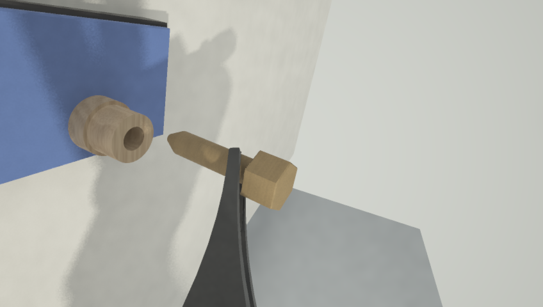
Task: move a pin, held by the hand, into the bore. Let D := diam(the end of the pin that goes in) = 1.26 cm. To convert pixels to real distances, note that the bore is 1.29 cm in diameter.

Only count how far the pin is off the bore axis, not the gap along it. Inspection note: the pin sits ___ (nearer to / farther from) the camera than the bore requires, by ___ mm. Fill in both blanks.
Farther from, 7 mm
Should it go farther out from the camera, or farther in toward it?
Farther in toward the camera, 7 mm.
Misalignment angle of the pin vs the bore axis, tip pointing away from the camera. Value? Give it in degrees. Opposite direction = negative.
4
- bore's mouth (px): (134,138)
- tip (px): (170,138)
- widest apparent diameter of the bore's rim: 26 px
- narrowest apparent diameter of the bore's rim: 18 px
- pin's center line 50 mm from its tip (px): (251,173)
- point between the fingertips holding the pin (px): (238,159)
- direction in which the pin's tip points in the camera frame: [-0.86, -0.34, 0.38]
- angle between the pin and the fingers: 61°
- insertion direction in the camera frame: [-0.89, -0.33, 0.32]
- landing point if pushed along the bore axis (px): (148,129)
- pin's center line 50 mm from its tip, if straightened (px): (255,171)
